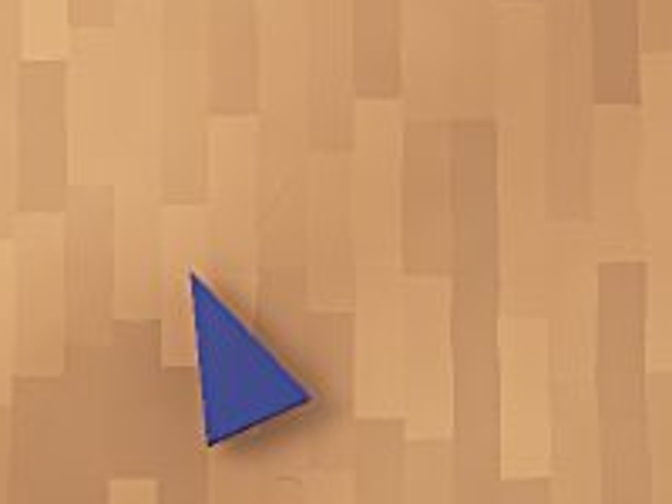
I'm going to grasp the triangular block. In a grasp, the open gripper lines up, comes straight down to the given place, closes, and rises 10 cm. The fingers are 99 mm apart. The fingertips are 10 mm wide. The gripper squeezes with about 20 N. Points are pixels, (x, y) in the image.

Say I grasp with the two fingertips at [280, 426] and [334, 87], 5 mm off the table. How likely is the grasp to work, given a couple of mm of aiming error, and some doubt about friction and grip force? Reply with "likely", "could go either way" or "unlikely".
unlikely
